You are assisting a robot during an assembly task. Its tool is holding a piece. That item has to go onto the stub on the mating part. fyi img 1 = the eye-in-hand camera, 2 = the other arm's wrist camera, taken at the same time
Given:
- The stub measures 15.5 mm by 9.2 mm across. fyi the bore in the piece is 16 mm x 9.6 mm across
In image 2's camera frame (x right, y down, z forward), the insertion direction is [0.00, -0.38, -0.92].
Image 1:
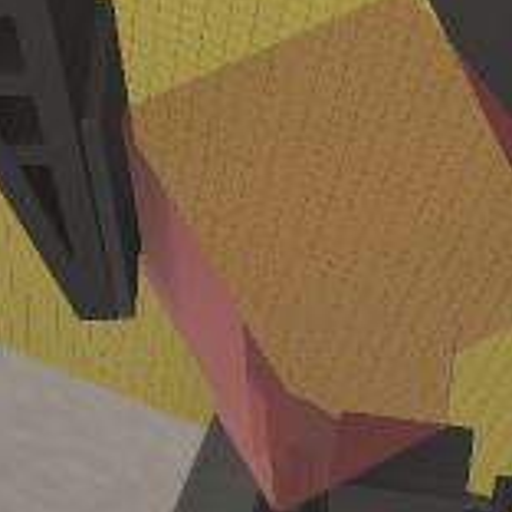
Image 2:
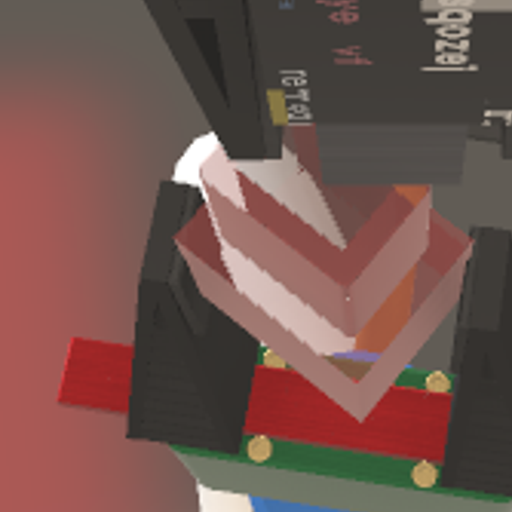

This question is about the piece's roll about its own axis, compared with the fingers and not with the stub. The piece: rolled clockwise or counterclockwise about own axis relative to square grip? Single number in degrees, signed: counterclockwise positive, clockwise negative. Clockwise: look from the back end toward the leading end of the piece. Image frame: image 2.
30
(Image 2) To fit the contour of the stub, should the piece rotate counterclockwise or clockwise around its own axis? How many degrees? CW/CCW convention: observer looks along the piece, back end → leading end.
clockwise, 38°
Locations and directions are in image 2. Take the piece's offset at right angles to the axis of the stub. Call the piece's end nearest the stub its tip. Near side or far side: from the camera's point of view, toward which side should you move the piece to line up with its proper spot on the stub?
Far side
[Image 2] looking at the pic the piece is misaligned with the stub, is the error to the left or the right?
to the left
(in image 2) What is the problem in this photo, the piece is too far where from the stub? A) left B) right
A
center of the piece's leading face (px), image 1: (329, 414)
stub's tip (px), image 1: (402, 455)
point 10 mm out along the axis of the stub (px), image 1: (405, 413)
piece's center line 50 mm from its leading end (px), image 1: (329, 147)
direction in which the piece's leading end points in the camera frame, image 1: [0.00, 0.57, 0.82]
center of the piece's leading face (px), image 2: (314, 176)
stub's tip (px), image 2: (391, 146)
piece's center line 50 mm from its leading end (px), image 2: (330, 289)
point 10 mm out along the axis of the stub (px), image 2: (391, 175)
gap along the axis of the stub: 2 mm
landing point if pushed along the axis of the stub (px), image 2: (314, 171)
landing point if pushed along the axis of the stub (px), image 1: (329, 420)
